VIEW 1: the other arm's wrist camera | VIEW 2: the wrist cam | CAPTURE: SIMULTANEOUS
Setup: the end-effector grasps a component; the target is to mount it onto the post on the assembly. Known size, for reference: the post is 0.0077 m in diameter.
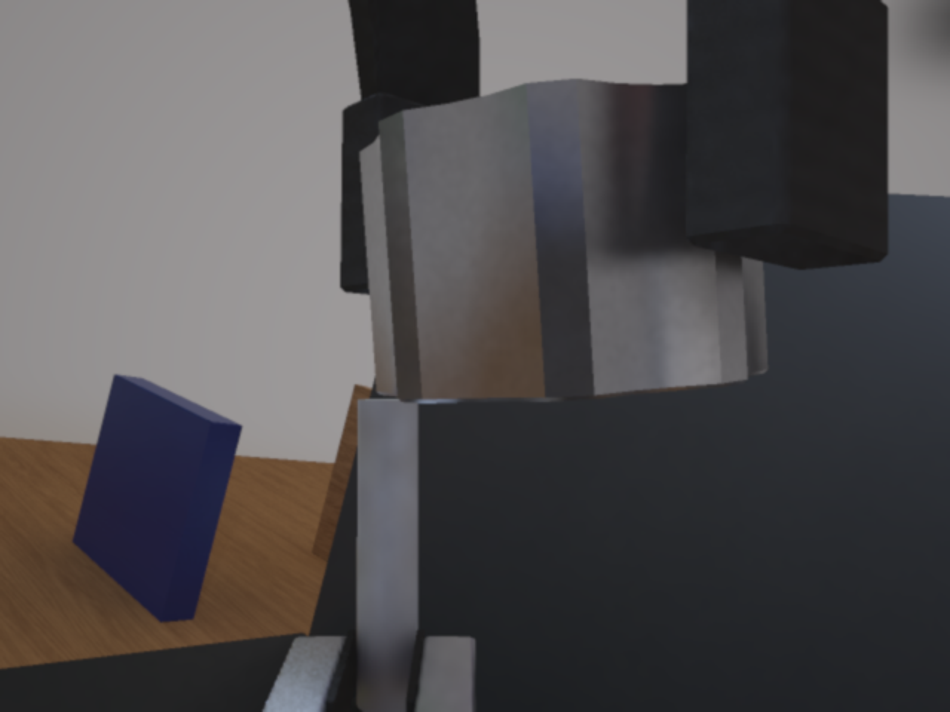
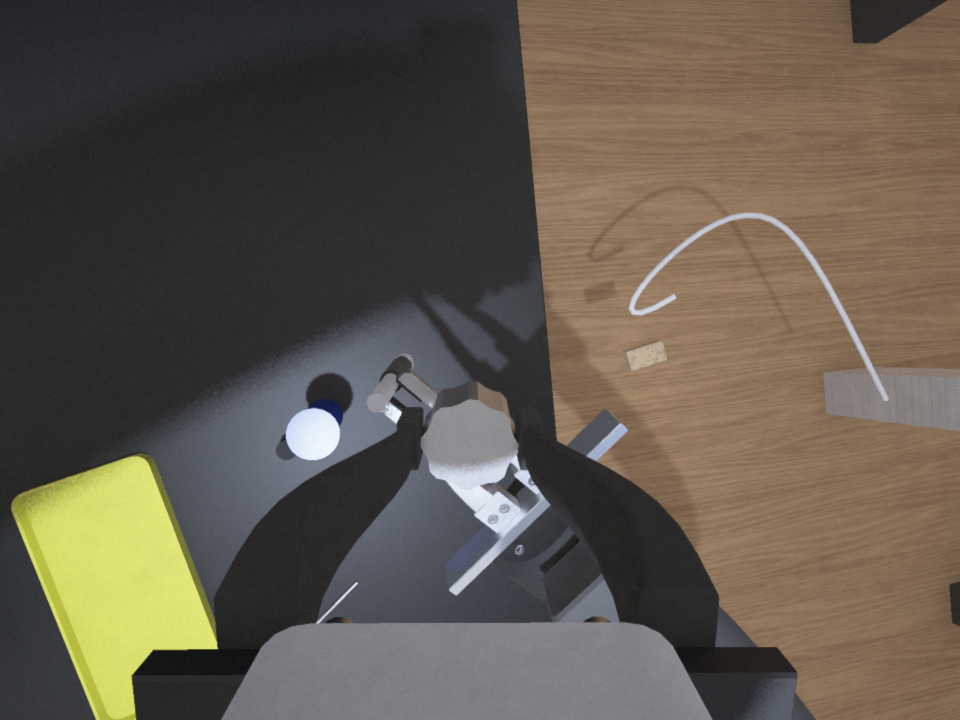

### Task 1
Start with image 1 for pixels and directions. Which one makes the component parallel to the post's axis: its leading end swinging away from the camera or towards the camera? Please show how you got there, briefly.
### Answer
If it were straight, the component would be seen about 89° from end-on
It's seen about 86° from end-on
Its back end leans 89 - 86 = 3° towards the camera, so its leading end points away from the camera
So: towards
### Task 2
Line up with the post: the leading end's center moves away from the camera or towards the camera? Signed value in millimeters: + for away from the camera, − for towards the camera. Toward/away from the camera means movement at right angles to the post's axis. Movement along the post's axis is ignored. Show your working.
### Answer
Image 1: leading end at (567, 382), post at (387, 399)
Image 2: leading end at (469, 422), post at (376, 403)
Let g be the gap along the axis, d the offset away from image 1's camera, and s the offset to the right in image 1
s ≈ 18.8 mm
In image 1 it looks 1.5 mm out along the axis: 1.0 g + 0.03 d = 1.5
In image 2 it looks 33.7 mm across the axis (right is positive): -0.99 d + 0.13 s = 33.7
Solving: g = 2.4 mm, d = -31.6 mm
So: 31.6
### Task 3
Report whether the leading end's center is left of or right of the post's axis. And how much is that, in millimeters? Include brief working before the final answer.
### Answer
Leading end at (567, 382), post at (387, 399)
Gap along the axis ≈ 2.5 mm
Pushed straight on, it lands at (567, 410)
Its miss has a component of 173.6 px right
Scale that way ≈ 9.23 px/mm
Offset = 173.6 / 9.23 = 18.8 mm
So: right, 18.8 mm
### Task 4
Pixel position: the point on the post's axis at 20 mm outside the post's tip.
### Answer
(388, 243)
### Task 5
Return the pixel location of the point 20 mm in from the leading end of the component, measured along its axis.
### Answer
(554, 155)
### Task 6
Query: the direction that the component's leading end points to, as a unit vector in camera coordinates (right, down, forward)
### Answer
[0.06, 1.00, 0.05]
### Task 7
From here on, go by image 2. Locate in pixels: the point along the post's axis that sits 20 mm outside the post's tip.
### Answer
(366, 417)
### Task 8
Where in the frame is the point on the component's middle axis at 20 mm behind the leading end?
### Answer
(469, 444)
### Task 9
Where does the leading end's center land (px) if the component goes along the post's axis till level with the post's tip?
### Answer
(469, 421)
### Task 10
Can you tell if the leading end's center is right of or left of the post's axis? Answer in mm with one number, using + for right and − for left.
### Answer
36.5
